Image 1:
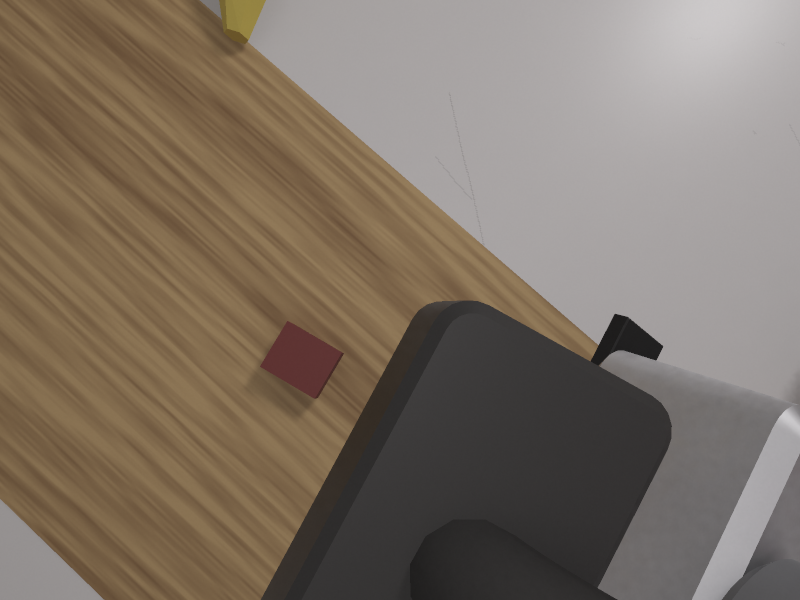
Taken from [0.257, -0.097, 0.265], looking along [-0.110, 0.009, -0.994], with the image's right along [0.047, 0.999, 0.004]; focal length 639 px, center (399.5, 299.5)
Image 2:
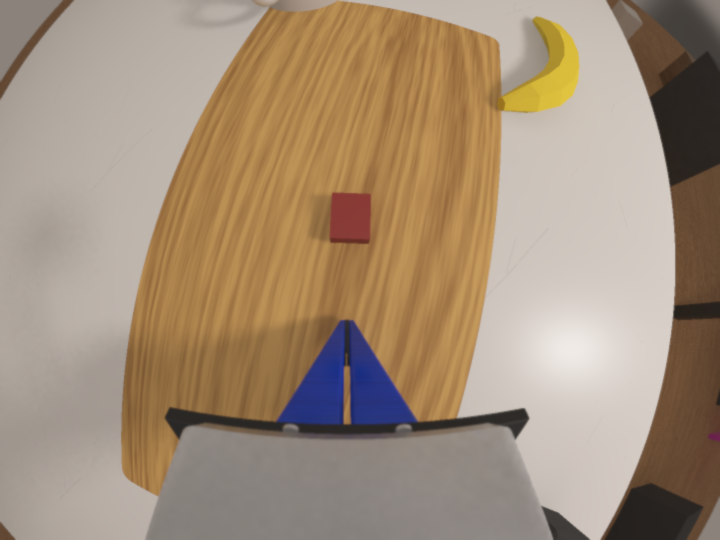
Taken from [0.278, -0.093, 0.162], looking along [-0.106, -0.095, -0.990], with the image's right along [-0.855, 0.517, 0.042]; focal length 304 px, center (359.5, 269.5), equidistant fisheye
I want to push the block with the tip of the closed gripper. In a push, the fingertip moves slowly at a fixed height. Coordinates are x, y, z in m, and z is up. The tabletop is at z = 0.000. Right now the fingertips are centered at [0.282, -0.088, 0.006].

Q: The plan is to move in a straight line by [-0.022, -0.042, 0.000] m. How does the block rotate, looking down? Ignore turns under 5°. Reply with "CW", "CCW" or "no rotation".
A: CW
